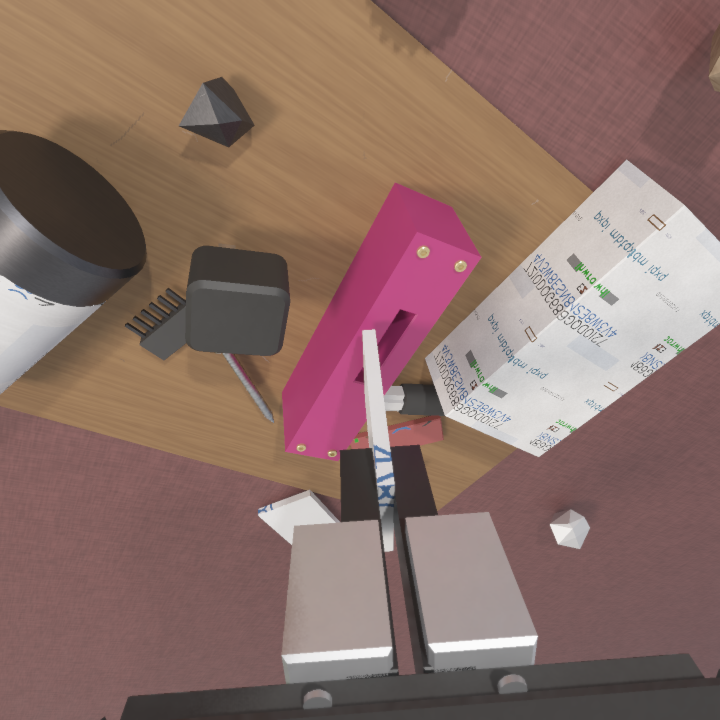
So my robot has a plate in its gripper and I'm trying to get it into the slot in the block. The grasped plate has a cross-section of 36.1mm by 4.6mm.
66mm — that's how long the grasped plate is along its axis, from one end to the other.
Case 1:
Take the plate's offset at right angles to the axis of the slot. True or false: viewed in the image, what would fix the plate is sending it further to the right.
True

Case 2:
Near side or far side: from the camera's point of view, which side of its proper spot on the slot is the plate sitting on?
Far side

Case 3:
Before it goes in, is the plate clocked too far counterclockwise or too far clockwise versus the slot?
counterclockwise

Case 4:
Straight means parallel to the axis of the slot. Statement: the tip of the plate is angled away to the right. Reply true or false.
true
